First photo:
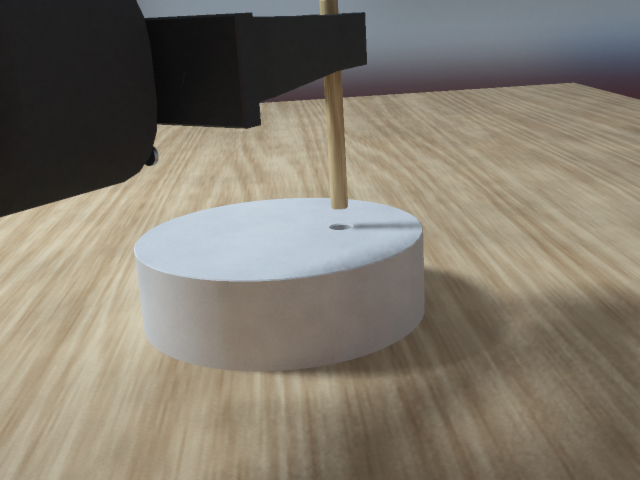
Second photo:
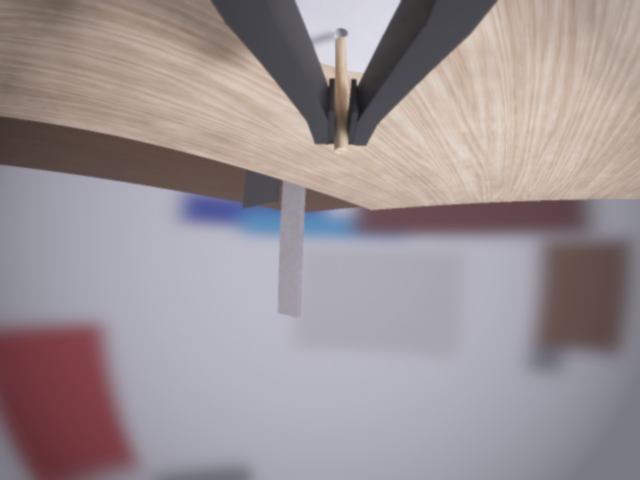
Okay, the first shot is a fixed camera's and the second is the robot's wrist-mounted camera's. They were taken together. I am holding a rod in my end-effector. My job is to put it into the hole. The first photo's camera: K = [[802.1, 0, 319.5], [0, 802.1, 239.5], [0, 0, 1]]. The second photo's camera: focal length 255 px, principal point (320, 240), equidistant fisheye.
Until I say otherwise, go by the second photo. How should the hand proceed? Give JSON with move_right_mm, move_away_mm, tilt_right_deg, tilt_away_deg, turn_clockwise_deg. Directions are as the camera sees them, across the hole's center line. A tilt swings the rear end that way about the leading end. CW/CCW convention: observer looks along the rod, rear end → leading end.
{"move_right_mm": 0.1, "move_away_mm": 0.5, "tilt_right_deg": 0, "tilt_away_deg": 0, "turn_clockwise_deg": 0}
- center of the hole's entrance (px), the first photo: (341, 226)
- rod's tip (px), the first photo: (339, 207)
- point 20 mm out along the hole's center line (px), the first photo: (338, 174)
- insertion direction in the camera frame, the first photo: [0.06, 0.96, 0.29]
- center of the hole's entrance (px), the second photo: (340, 33)
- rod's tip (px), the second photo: (340, 40)
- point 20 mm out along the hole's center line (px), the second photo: (340, 54)
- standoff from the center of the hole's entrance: 7 mm
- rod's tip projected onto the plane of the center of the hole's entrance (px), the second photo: (340, 32)
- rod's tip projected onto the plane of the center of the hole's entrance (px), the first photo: (340, 226)

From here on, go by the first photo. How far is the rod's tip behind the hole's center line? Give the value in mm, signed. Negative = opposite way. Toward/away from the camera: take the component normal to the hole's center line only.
0
